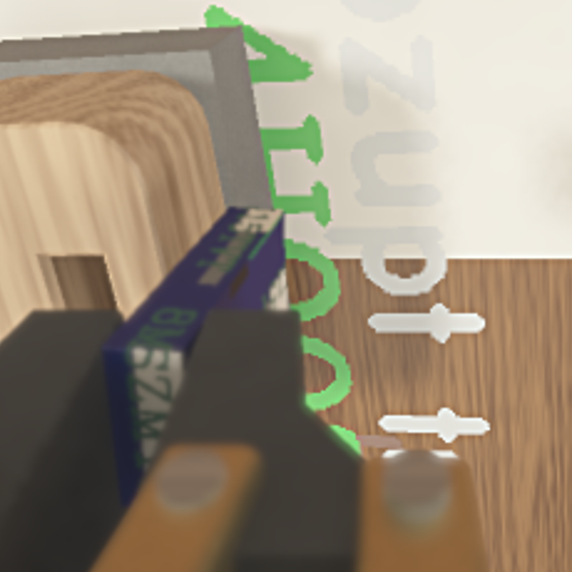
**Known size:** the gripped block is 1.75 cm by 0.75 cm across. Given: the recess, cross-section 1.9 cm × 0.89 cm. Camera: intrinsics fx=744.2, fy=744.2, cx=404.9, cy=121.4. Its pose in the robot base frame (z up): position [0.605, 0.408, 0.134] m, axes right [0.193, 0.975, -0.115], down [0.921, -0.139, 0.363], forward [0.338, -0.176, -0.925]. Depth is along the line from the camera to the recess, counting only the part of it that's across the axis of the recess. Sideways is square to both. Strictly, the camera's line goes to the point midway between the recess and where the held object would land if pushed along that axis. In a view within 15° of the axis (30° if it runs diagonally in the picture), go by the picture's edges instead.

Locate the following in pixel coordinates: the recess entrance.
[87, 311]

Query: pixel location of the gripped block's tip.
[259, 267]

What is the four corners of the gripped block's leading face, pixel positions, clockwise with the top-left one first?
[229, 206], [284, 209], [288, 326], [236, 322]

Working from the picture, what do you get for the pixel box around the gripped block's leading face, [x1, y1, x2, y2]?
[229, 206, 288, 326]

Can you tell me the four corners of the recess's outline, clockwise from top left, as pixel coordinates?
[45, 260], [99, 259], [127, 361], [76, 361]

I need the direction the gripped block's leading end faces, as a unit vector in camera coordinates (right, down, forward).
[0.12, -0.27, 0.96]

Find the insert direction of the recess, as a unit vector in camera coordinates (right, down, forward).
[0.11, -0.36, 0.92]

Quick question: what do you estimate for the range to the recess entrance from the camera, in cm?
13.0 cm

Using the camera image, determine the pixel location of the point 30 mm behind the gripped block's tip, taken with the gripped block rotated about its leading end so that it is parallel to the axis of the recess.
[169, 432]

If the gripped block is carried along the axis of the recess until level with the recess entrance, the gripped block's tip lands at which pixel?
[274, 240]

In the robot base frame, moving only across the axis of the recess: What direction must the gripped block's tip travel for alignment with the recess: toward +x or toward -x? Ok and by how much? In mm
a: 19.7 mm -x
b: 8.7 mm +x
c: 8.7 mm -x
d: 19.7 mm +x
b

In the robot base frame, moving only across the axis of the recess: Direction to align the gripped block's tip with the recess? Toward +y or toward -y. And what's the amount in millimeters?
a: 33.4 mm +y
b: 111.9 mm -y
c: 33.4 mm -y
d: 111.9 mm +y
c

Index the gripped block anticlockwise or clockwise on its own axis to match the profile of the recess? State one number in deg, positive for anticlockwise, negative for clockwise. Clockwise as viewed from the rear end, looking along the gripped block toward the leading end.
5

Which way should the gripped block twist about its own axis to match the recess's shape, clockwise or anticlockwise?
anticlockwise

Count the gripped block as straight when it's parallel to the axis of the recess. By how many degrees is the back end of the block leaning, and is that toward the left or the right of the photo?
4°, toward the left.

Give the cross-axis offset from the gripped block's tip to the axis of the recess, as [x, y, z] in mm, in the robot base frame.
[8.7, -33.4, 0.0]

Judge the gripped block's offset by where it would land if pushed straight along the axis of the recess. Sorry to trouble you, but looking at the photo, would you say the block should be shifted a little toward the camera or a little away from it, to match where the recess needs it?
away

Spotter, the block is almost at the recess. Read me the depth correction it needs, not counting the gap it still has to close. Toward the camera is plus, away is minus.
-30.3 mm

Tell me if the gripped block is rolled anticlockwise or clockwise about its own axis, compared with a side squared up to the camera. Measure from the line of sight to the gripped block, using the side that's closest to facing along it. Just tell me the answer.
anticlockwise

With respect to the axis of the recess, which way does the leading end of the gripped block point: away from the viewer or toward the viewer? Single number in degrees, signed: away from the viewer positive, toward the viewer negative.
4

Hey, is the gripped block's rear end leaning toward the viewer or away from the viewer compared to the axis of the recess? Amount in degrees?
toward, 4°

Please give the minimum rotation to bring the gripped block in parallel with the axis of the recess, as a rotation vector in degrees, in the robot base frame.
[1, 6, 0]

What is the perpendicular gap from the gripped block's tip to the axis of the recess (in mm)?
34.5 mm

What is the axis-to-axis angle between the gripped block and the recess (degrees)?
6°
